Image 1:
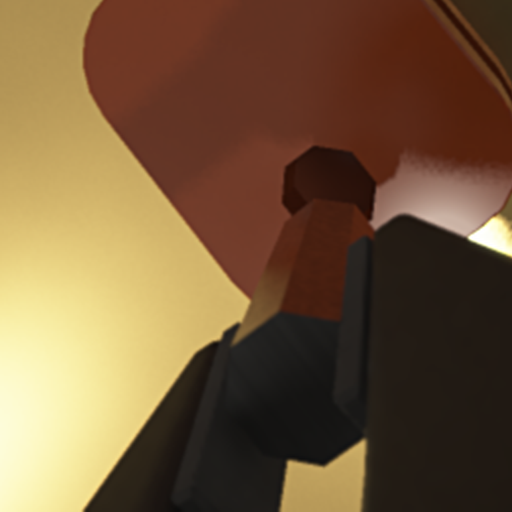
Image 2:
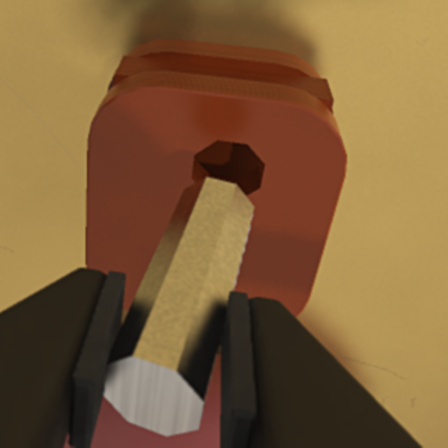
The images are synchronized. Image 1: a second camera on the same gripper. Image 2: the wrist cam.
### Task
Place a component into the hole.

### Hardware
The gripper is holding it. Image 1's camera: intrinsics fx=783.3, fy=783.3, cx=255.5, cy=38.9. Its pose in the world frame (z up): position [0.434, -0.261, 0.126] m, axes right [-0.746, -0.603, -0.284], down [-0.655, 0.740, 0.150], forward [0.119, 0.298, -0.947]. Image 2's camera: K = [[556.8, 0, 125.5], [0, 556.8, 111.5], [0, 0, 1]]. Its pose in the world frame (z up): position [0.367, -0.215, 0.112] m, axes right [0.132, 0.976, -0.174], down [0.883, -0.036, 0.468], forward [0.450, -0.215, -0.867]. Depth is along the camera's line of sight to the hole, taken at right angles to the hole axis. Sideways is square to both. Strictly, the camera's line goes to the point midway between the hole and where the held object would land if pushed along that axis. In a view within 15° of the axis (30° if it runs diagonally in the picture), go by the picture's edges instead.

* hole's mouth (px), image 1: (328, 193)
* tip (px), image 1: (329, 247)
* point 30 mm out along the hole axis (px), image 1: (270, 292)
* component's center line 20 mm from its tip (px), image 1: (316, 313)
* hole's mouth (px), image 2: (227, 171)
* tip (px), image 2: (216, 209)
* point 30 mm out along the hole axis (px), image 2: (224, 292)
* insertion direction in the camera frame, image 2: [0.17, -0.47, 0.87]
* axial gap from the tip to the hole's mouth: 15 mm
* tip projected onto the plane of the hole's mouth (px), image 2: (219, 157)
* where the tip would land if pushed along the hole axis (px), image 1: (351, 202)
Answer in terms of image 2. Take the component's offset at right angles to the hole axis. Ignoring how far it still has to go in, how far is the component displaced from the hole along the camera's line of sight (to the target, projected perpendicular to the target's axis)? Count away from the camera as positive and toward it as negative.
-3 mm
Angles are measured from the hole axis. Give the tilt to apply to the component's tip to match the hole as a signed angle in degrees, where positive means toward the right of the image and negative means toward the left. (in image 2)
-10°
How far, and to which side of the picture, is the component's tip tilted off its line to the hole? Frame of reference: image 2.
10° to the right
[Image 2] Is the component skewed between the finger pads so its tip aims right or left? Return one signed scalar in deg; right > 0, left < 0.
10
